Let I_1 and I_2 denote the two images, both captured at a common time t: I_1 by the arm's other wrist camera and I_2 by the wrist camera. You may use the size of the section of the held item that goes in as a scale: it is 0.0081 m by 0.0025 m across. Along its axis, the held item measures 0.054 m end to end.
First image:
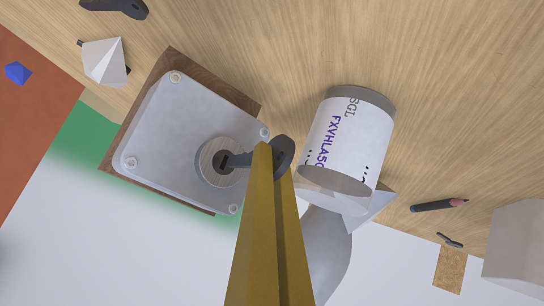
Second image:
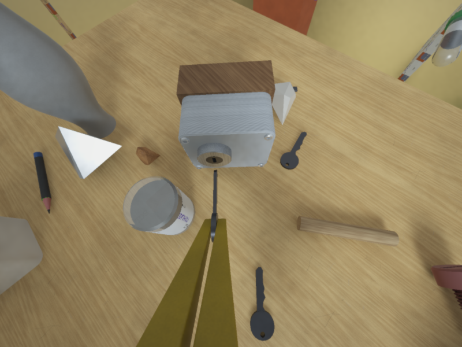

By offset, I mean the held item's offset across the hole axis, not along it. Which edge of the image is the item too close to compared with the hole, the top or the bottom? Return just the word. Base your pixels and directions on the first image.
top
